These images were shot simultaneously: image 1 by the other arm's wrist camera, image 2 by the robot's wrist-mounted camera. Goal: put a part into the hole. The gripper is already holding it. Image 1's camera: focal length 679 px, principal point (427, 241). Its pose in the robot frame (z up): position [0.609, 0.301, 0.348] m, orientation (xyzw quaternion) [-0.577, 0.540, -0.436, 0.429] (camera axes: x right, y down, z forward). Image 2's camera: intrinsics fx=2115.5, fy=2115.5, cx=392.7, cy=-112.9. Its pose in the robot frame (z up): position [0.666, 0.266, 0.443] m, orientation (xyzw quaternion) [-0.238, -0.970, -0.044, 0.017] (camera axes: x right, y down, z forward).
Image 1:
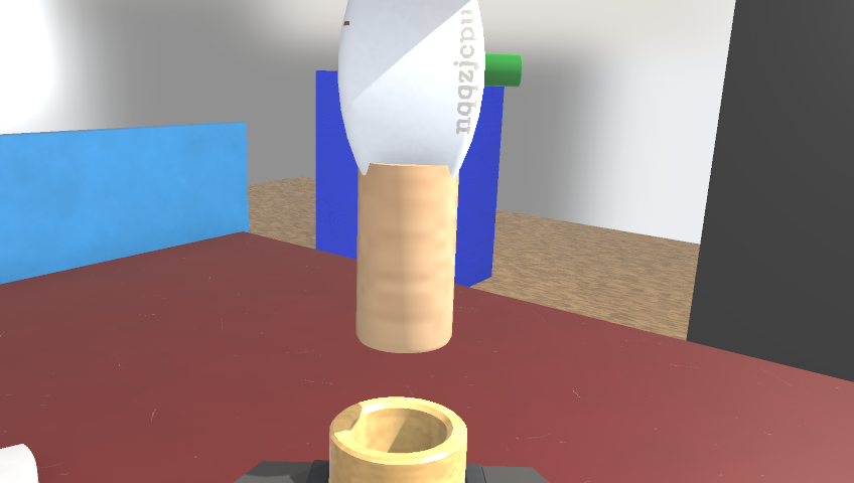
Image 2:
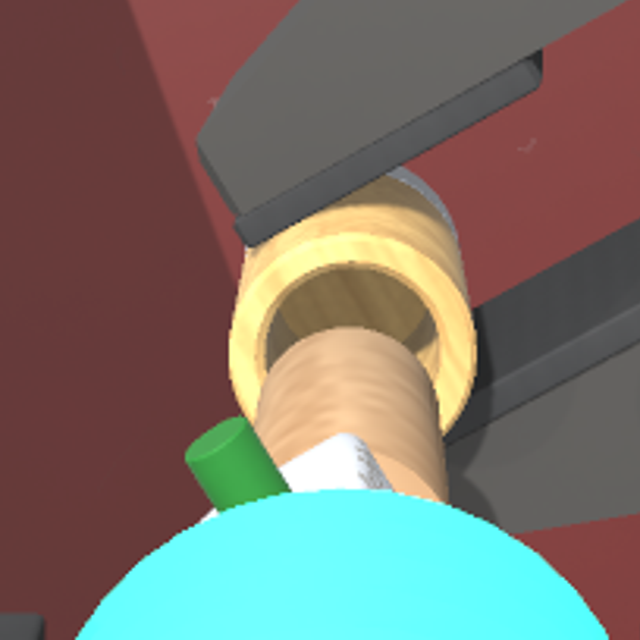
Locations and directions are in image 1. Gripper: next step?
It's lined up and straight, so guide it straight in.
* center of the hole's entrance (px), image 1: (399, 425)
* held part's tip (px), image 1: (403, 336)
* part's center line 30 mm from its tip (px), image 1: (411, 68)
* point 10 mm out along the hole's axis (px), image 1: (401, 345)
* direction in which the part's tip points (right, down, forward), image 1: [-0.03, 0.98, 0.21]
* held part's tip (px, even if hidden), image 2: (348, 413)
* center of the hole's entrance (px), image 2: (352, 356)
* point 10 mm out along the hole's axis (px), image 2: (352, 409)
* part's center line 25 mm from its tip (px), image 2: (345, 595)
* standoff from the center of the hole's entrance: 1.10 cm
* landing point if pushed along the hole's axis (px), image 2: (348, 355)
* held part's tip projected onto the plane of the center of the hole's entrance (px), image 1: (400, 424)
